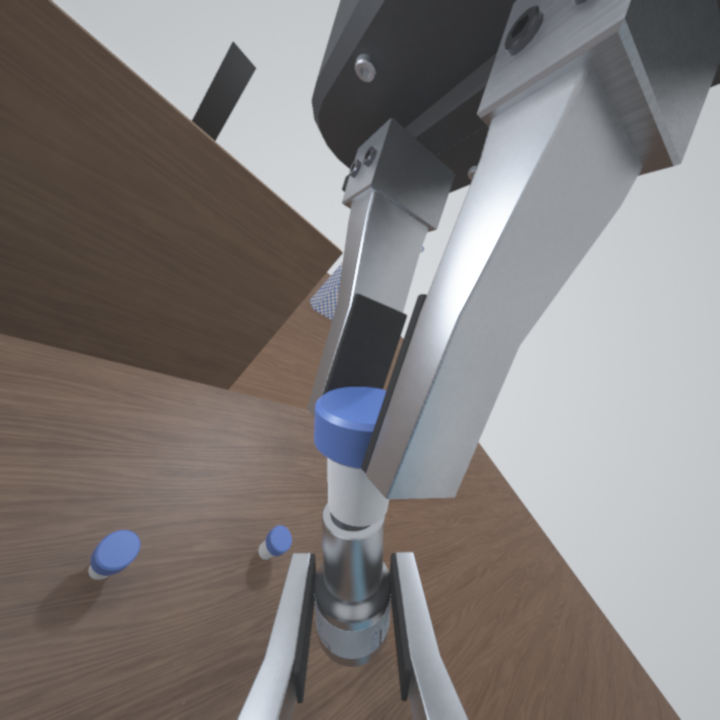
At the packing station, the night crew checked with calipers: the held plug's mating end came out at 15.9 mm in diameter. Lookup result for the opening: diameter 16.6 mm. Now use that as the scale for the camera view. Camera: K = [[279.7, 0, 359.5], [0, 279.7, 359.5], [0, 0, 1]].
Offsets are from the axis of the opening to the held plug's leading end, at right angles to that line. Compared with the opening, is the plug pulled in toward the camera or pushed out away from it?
Pulled in
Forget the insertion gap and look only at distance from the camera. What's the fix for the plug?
Move it away from the camera.
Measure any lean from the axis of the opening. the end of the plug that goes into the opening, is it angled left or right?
left
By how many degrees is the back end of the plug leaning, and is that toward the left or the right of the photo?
3.8°, toward the right.
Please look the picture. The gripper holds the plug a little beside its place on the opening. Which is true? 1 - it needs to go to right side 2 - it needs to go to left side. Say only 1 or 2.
2
